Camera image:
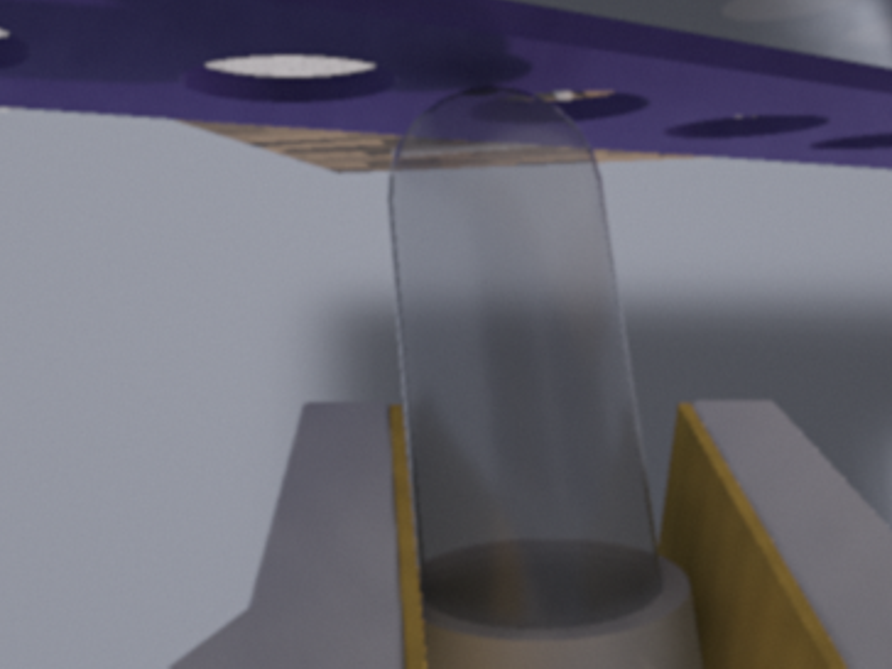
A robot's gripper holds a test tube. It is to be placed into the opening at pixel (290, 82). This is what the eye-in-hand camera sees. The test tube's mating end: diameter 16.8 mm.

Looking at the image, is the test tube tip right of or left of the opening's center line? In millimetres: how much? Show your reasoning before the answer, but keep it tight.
Tip at (480, 91), opening at (290, 82)
Gap along the axis ≈ 1.3 mm
Pushed straight in, it lands at (480, 75)
Its miss has a component of 189.8 px right
Scale that way ≈ 12.08 px/mm
Offset = 189.8 / 12.08 = 15.7 mm
So: 15.7 mm right
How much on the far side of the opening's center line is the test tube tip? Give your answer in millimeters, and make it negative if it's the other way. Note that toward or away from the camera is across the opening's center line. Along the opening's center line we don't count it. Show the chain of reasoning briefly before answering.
Tip at (480, 91), opening at (290, 82)
Gap along the axis ≈ 1.3 mm
Pushed straight in, it lands at (480, 75)
Its miss has a component of 3.4 px toward the camera
Scale that way ≈ 2.55 px/mm
Offset = 3.4 / 2.55 = 1.3 mm
So: -1.3
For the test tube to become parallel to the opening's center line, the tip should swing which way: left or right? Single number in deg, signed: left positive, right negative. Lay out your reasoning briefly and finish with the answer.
Tip at (480, 91)
30 mm back along its center line: (528, 492)
If it were straight, that would be at (498, 489)
The difference has a component of 27.2 px right
At about 13.72 px/mm, that's 27.2 / 13.72 = 2.0 mm
Its tail end leans asin(2.0 / 30) = 4° that way, so its tip points left
So: -4
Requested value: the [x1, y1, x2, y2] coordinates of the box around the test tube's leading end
[460, 86, 501, 96]
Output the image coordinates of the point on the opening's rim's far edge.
(301, 102)
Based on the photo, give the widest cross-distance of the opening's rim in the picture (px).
218
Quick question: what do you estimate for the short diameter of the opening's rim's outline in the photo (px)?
46
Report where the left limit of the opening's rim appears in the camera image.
(182, 84)
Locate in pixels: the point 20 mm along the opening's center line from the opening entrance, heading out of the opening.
(289, 331)
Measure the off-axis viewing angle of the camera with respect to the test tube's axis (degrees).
77
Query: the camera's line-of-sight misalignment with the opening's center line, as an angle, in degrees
78
